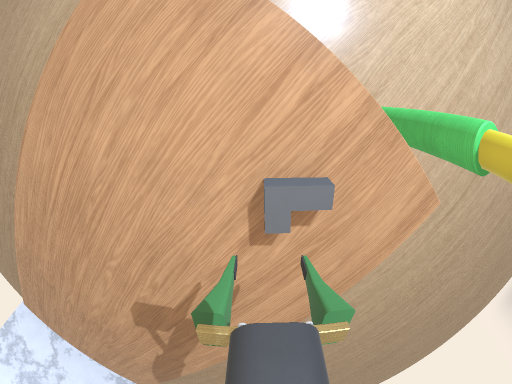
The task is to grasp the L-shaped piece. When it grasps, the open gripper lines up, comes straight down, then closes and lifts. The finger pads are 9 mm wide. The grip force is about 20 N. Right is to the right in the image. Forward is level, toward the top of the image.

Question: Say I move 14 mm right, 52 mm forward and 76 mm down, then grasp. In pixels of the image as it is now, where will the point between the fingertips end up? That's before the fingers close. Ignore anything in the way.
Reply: (281, 171)

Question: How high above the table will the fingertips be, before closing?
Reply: 19 mm

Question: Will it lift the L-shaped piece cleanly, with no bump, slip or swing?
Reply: No

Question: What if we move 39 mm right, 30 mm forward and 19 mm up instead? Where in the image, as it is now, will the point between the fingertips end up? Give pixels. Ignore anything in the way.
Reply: (327, 241)

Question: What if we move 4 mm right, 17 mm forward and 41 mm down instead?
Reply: (272, 217)

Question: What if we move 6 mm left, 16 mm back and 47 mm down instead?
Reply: (261, 242)

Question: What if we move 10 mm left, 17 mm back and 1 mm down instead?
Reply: (257, 274)

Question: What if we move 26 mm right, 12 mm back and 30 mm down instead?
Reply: (295, 249)

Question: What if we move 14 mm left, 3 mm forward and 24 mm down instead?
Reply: (253, 240)

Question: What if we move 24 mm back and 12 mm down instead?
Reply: (268, 271)

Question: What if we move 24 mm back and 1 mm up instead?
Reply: (268, 281)
